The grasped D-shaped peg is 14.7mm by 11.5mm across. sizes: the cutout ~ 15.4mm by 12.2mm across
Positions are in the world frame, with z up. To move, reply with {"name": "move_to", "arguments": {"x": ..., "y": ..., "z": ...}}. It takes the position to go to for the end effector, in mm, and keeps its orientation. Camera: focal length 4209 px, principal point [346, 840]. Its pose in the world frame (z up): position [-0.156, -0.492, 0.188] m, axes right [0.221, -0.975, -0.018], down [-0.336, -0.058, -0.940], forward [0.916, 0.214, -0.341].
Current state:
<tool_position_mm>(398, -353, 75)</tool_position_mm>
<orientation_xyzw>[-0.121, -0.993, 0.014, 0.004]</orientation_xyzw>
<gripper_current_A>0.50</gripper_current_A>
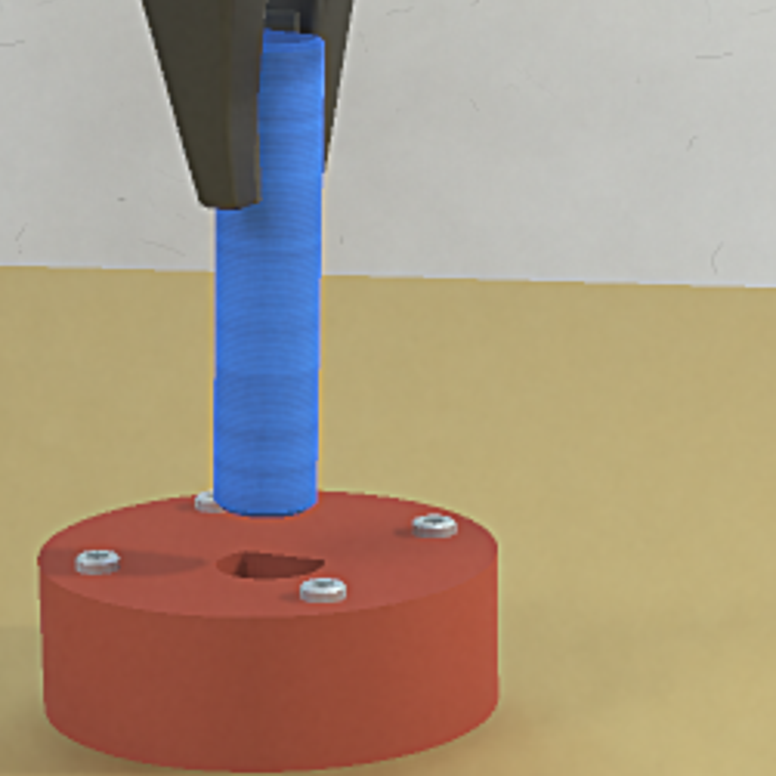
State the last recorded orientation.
[-0.121, -0.993, 0.014, 0.004]
